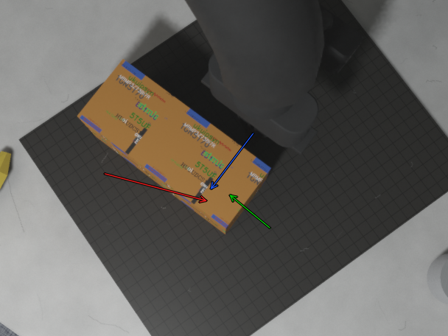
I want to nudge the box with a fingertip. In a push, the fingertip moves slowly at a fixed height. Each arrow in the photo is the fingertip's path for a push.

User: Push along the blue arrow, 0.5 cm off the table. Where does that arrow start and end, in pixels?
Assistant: From (253, 133) to (211, 188)

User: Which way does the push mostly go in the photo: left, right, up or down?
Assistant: down

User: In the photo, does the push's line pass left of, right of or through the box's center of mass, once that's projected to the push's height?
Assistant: Right of it

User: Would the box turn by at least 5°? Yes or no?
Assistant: Yes
